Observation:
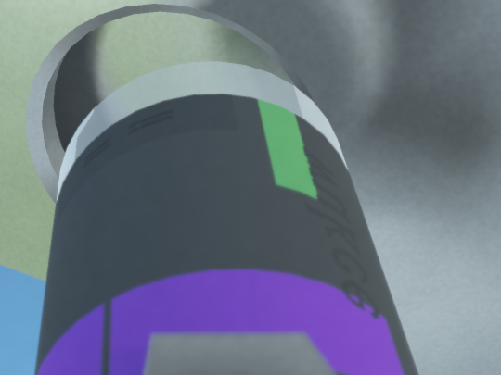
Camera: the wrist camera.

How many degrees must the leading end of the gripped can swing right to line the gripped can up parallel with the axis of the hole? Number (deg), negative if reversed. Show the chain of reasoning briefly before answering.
Leading end at (198, 189)
20 mm back along its center line: (207, 281)
If it were straight, that would be at (161, 284)
The difference has a component of 40.9 px right
At about 8.39 px/mm, that's 40.9 / 8.39 = 4.9 mm
Its rear end leans asin(4.9 / 20) = 14° that way, so its leading end points left
=> 14
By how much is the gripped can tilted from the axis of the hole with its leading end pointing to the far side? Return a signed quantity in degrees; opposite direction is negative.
8
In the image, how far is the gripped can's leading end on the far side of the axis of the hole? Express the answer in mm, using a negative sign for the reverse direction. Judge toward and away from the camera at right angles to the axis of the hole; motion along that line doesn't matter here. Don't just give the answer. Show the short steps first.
Leading end at (198, 189), hole at (169, 155)
Gap along the axis ≈ 16.7 mm
Pushed straight in, it lands at (223, 124)
Its miss has a component of 50.1 px to the near side
Scale that way ≈ 5.62 px/mm
Offset = 50.1 / 5.62 = 8.9 mm
=> -8.9
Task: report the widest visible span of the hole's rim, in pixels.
282 px
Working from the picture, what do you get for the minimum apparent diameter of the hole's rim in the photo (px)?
236 px
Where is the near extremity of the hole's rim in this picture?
(219, 31)
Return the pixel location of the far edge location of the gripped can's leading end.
(161, 282)
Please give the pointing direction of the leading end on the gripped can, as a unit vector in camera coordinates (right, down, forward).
[0.03, -0.69, 0.72]
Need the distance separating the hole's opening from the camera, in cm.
13.5 cm
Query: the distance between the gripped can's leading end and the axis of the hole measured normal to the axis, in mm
10.6 mm
